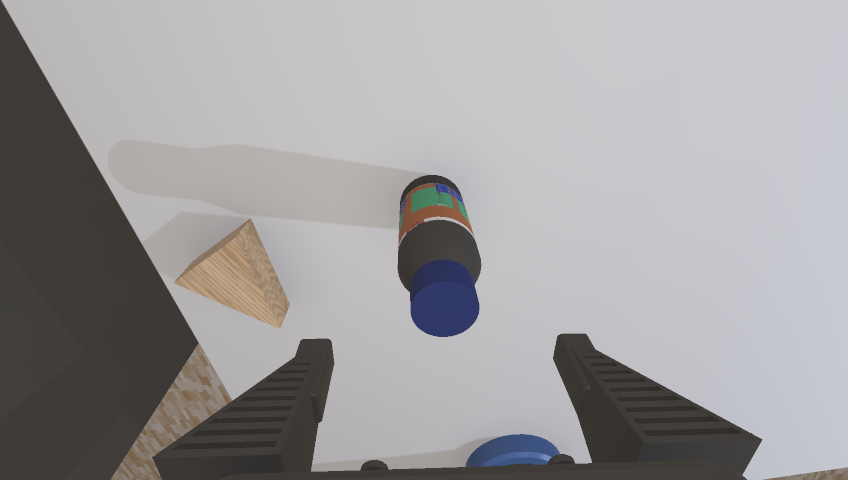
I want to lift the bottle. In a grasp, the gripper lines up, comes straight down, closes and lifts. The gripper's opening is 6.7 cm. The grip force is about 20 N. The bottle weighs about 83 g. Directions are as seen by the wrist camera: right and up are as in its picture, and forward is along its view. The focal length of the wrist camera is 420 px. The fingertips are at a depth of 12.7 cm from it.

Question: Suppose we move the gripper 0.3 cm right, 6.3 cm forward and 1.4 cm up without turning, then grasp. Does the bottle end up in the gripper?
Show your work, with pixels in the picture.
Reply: Open fingertips: (369, 283) and (517, 281)
Their height above the table: 8.7 cm
Way in: clear.
The fingers overlap it by 2.3 cm from their tips.
Width at the pads: 3.0 cm
Once gripped, the pads press on it about 25° from head-on.
Weight: about 83 g
Center of mass: (436, 240), 0.2 cm horizontally from the middle of where it's gripped
The pads can hold that.
Answer: Yes.
